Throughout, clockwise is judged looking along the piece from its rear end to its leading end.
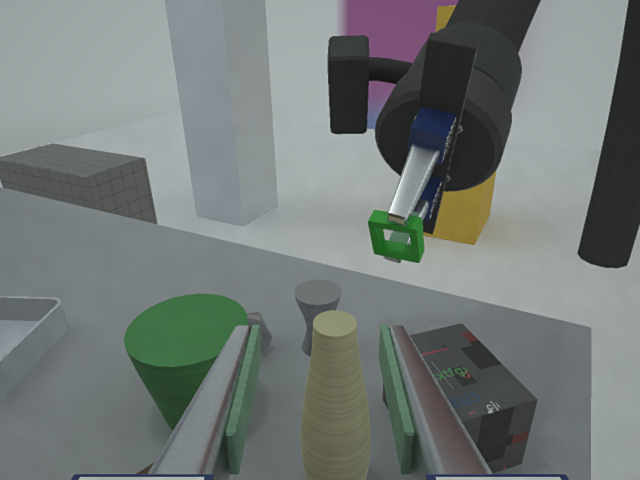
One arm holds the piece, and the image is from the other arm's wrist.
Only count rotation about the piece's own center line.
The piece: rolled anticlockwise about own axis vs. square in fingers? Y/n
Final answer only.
No
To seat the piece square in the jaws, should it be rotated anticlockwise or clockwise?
Anticlockwise
